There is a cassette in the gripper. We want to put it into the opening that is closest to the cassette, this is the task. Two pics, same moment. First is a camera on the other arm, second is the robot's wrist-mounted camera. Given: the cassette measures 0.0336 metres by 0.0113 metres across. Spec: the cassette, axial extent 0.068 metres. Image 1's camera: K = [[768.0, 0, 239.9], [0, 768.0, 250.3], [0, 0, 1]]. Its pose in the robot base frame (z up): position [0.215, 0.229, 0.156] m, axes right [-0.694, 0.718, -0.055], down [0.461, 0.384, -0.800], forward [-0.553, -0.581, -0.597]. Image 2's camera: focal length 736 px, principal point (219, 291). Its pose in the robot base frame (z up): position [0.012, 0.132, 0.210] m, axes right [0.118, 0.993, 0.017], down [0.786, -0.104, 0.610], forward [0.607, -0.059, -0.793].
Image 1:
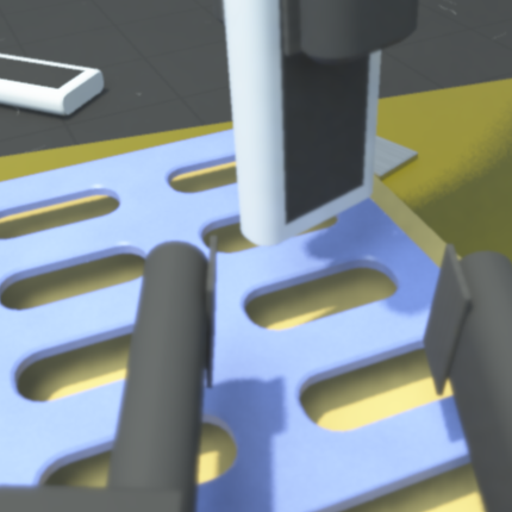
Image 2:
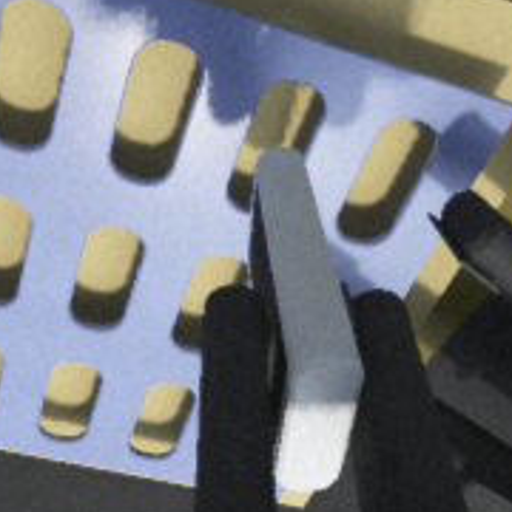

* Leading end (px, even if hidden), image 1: (308, 211)
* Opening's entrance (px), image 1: (321, 290)
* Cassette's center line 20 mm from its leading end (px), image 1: (308, 134)
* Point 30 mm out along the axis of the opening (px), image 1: (322, 185)
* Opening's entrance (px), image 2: (274, 153)
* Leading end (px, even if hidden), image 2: (274, 208)
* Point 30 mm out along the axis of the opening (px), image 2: (284, 213)
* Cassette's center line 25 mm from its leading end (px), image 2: (286, 273)
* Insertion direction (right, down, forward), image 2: [-0.02, -0.61, 0.79]
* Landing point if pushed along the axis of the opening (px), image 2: (267, 162)
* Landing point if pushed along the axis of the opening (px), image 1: (308, 292)
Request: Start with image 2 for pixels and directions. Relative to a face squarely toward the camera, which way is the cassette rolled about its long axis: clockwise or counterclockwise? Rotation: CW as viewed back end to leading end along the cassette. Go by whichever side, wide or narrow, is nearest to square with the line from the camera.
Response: Clockwise
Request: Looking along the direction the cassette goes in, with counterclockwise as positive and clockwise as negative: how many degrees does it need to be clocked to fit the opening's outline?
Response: -15°
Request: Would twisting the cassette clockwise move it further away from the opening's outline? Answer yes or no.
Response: No
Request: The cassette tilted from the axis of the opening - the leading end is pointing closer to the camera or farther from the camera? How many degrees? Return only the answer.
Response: 2° closer
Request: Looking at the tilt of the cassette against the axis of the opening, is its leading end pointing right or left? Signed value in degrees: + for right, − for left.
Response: -1
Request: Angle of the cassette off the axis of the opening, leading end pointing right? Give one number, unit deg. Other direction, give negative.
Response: -1
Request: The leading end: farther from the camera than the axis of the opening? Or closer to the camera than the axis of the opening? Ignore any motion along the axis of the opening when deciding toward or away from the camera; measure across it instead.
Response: Farther
